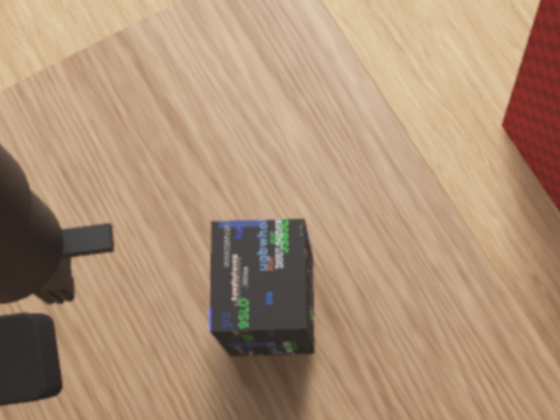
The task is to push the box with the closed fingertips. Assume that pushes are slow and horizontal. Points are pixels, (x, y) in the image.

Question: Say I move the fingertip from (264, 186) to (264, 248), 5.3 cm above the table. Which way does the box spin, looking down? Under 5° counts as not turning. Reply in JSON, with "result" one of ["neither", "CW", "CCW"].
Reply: {"result": "neither"}
